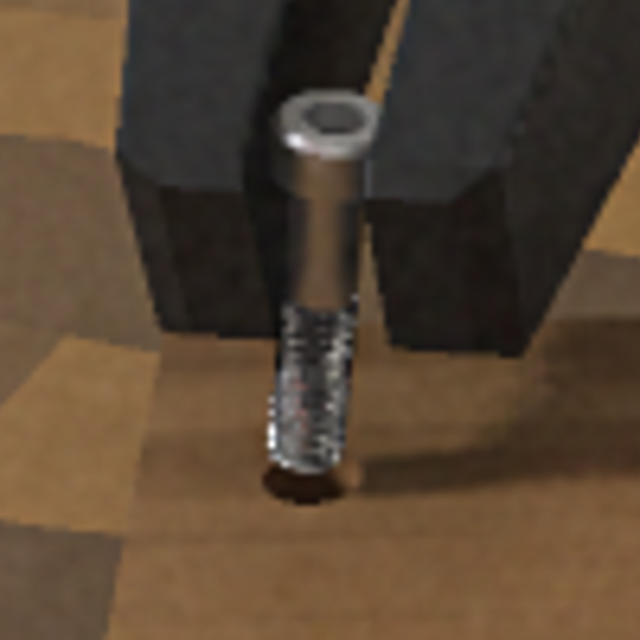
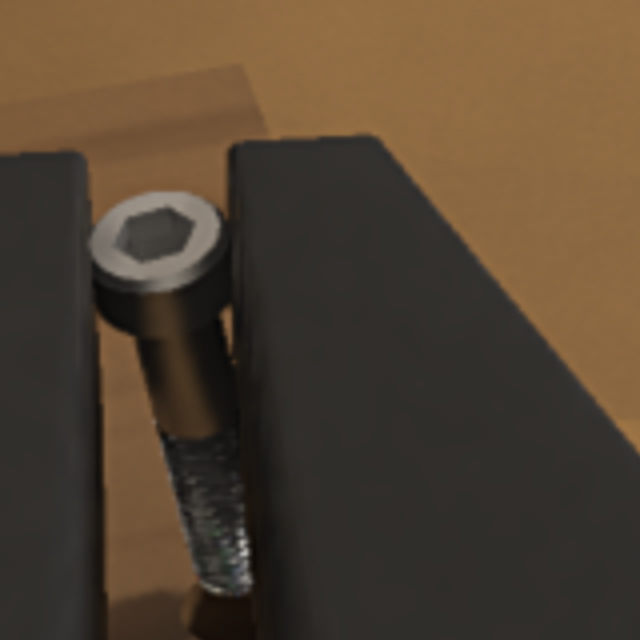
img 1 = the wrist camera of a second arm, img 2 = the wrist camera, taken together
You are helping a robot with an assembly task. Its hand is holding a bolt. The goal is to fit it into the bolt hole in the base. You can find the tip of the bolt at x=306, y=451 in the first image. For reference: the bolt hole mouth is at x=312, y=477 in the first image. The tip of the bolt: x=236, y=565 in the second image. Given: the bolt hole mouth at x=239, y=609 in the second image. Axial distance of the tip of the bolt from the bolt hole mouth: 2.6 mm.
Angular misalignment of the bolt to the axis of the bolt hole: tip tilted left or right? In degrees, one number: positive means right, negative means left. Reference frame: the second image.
8
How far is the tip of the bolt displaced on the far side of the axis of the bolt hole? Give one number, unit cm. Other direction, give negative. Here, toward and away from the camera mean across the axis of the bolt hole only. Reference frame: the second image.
0.10
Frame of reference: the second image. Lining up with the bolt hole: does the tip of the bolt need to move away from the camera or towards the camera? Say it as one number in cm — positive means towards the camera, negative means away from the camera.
0.10
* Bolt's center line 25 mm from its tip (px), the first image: x=335, y=118
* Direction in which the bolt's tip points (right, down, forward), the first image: [-0.09, 0.71, 0.70]
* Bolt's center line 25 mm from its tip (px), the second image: x=154, y=234
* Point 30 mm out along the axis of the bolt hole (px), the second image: x=225, y=204
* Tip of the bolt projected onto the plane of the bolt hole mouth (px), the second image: x=237, y=596
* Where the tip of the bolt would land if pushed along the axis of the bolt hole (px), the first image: x=309, y=485
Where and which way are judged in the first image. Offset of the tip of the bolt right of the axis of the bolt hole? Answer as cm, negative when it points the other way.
-0.03
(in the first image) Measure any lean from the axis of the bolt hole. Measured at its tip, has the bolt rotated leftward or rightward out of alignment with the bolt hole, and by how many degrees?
Leftward, 8°
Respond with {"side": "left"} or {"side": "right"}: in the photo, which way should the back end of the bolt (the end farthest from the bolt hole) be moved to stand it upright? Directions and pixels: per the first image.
{"side": "left"}
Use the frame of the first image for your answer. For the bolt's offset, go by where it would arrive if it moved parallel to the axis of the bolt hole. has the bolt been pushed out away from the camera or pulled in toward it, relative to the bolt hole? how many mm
pulled in toward the camera, 0.9 mm
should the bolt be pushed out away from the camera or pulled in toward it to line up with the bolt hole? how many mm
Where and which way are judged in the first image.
pushed out away from the camera, 0.9 mm
